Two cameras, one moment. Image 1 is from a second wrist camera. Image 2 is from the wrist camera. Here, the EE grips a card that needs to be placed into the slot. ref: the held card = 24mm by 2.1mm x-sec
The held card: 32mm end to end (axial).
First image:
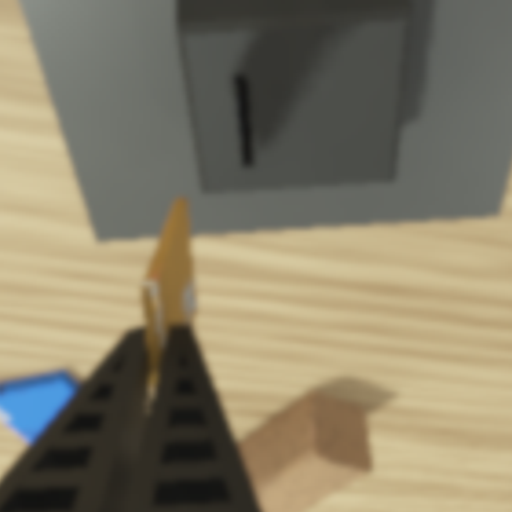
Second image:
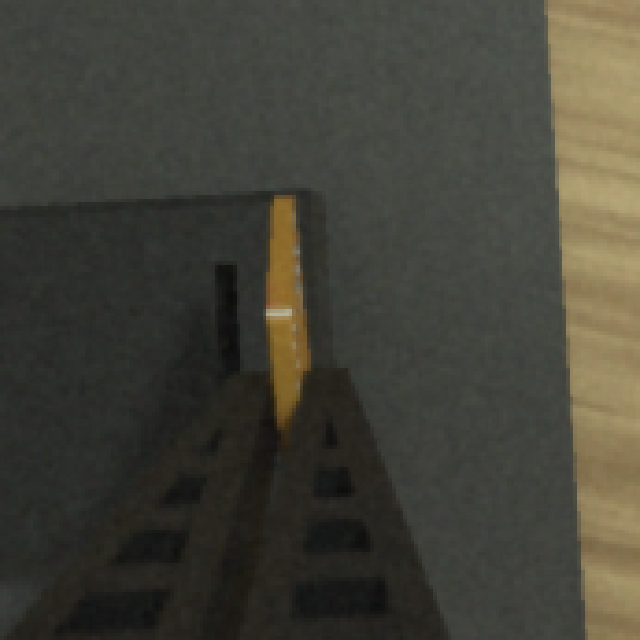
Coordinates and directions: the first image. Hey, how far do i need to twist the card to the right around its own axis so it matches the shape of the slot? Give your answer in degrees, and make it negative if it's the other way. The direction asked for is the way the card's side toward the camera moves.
0
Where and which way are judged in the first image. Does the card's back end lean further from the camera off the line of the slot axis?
No
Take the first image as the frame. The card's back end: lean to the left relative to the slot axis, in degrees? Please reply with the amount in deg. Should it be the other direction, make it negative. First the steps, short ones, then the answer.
Leading end at x=187, y=254
30 mm back along its center line: x=157, y=347
If it were straight, that would be at x=184, y=394
The difference has a component of 24.2 px to the left
At about 6.2 px/mm, that's 24.2 / 6.2 = 3.9 mm
Its back end leans asin(3.9 / 30) = 7° that way, so its leading end points to the right
Answer: 7
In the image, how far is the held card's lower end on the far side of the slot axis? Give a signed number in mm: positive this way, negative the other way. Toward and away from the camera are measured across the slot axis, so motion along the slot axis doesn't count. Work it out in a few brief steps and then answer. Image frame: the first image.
Leading end at x=187, y=254, slot at x=245, y=124
Gap along the axis ≈ 26.9 mm
Pushed straight in, it lands at x=189, y=155
Its miss has a component of 31.2 px further from the camera
Scale that way ≈ 3.61 px/mm
Offset = 31.2 / 3.61 = 8.6 mm
Answer: 8.6
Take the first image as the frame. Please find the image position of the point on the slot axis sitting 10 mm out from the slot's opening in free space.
x=246, y=158
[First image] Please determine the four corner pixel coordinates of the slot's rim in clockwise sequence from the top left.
x=234, y=76, x=247, y=75, x=254, y=166, x=243, y=167
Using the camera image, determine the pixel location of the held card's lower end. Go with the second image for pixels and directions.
x=293, y=302
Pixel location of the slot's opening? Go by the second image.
x=229, y=362
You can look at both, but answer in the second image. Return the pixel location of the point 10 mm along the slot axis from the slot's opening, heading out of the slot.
x=214, y=368
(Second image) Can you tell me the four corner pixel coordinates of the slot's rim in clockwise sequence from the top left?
x=213, y=265, x=233, y=264, x=245, y=459, x=225, y=461
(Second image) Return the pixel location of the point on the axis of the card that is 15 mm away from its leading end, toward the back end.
x=292, y=362
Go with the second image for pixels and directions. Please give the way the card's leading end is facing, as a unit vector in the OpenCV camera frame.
[-0.10, -0.36, 0.93]
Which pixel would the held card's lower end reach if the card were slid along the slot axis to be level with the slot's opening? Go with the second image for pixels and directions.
x=323, y=296
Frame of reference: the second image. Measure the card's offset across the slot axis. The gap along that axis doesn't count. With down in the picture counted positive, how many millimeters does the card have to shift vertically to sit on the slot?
8.3 mm
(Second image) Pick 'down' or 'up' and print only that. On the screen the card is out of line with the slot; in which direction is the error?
up
